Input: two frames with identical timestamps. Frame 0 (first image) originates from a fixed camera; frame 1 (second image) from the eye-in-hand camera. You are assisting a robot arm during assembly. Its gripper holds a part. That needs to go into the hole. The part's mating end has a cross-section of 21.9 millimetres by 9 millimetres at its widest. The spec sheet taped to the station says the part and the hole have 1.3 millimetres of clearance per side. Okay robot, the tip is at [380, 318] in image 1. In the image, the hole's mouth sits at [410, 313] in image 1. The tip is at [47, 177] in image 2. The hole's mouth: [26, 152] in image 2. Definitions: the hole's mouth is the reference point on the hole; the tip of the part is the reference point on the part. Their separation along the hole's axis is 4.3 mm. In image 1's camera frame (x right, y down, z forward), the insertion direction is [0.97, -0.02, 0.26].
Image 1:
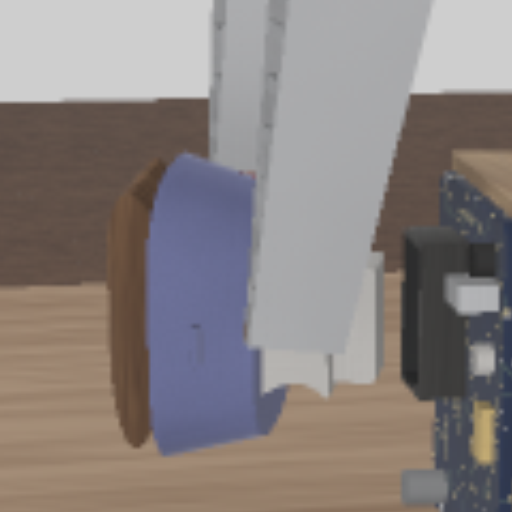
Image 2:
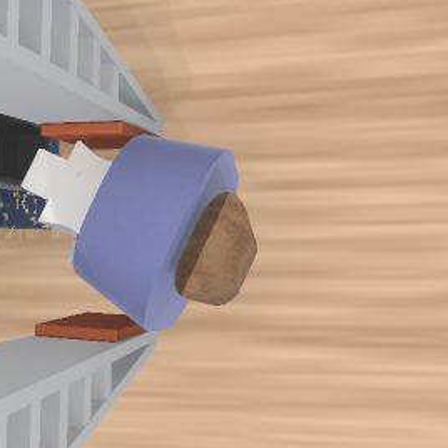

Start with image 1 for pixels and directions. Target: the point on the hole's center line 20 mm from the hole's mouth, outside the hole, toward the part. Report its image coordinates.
[298, 317]

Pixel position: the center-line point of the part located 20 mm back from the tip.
[270, 310]

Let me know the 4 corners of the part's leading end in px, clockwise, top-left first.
[384, 255], [384, 363], [375, 381], [375, 271]

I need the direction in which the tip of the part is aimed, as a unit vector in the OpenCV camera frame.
[0.99, 0.06, -0.13]

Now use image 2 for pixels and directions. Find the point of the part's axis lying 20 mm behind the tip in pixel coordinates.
[125, 214]

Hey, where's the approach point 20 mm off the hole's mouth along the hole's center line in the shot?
[112, 152]

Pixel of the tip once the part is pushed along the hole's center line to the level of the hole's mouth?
[29, 177]

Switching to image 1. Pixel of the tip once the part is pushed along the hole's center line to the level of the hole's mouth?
[403, 317]

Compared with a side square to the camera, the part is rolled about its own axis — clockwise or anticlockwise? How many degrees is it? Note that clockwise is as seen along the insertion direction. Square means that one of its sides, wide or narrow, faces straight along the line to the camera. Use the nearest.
21.9 degrees clockwise

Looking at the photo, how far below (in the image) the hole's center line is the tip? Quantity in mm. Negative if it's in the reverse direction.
0.6

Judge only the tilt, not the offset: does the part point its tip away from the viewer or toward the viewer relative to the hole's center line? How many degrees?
22.2 degrees toward

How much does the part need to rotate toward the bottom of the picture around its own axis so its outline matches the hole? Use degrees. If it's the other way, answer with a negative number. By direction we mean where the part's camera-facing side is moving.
-7.9

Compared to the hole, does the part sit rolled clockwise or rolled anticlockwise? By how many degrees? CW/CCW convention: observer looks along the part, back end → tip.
7.9 degrees clockwise

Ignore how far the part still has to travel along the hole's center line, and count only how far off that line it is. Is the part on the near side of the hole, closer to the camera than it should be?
No

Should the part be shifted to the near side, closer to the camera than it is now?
Yes

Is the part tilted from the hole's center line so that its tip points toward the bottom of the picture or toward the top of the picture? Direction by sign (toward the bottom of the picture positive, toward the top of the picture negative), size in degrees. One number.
5.6

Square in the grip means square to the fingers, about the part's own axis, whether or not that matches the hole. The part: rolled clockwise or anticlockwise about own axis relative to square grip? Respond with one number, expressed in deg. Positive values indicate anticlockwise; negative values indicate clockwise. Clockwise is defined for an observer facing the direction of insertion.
-8.0

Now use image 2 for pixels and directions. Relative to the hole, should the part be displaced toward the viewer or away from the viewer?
Toward the viewer

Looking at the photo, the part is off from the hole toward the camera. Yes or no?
No
